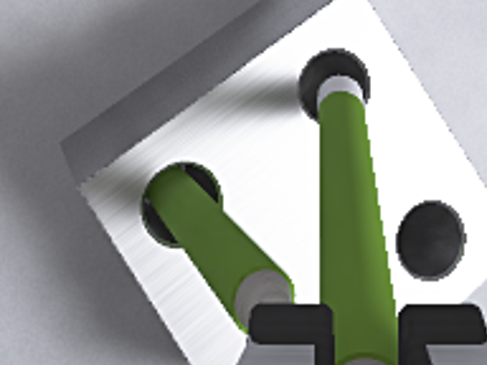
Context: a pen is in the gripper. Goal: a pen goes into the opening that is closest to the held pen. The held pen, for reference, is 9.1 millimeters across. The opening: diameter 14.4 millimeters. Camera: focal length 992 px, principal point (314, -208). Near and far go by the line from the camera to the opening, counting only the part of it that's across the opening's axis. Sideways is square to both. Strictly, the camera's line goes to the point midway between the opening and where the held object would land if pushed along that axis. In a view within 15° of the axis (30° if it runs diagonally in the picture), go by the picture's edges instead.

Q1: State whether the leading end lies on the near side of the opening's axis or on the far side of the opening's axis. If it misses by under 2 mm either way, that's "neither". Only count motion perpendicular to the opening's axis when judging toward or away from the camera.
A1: neither
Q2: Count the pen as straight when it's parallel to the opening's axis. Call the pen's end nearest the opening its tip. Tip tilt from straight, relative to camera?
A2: 13.4° away from the camera.
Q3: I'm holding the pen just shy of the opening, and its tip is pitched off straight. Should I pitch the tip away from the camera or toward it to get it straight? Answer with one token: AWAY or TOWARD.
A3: TOWARD
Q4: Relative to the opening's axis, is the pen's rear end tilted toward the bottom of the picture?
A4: yes
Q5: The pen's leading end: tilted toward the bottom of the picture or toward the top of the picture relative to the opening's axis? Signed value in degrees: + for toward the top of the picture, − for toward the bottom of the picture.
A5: 15.7
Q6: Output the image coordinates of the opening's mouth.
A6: (334, 87)
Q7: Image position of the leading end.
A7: (340, 96)
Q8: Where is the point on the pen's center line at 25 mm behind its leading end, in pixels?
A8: (343, 140)
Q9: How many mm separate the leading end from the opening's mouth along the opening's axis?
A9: 3 mm
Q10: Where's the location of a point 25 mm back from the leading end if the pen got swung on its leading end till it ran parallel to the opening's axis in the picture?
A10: (385, 111)
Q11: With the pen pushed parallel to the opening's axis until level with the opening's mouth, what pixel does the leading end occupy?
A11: (335, 94)
